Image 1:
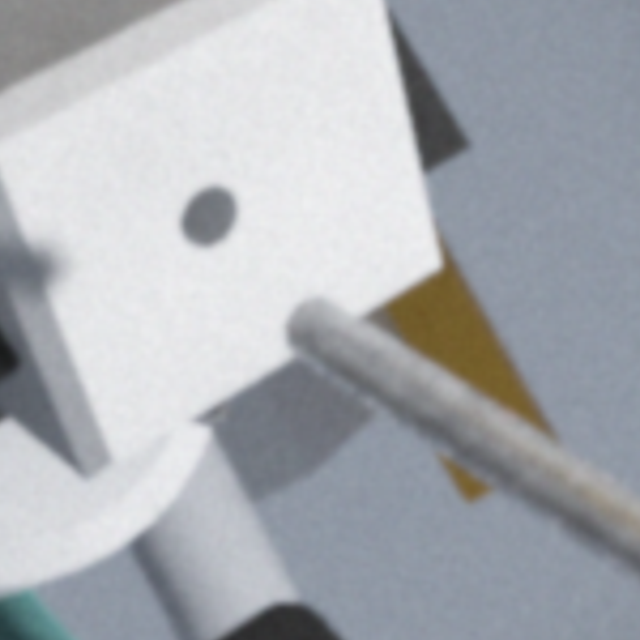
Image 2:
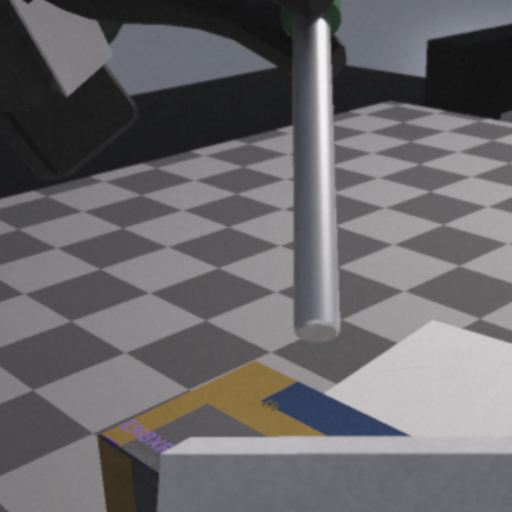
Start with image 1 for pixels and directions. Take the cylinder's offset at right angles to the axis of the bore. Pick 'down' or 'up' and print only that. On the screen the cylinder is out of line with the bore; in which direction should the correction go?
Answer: up

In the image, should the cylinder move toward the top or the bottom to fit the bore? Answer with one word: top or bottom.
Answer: top

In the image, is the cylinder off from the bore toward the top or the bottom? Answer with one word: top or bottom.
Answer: bottom

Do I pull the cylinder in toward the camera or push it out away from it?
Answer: Push it out away from the camera, 2.0 mm.

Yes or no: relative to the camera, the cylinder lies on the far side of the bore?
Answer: No

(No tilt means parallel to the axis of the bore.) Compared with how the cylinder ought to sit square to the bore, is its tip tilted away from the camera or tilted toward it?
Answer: Away from the camera

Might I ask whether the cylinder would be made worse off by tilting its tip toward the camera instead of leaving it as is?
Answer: No

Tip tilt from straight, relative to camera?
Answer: 1.6° away from the camera.
